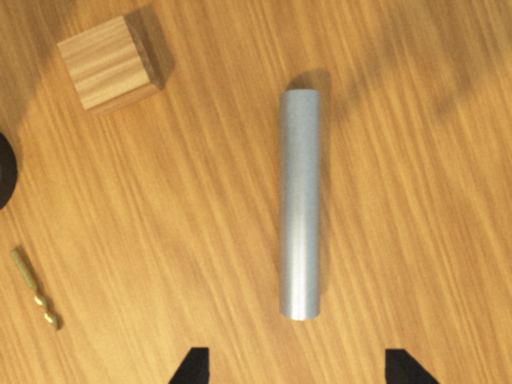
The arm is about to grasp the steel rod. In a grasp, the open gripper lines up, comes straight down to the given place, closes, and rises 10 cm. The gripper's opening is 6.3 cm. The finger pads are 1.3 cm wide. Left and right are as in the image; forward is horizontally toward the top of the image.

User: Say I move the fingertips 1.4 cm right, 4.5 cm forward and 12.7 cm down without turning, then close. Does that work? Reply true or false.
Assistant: false
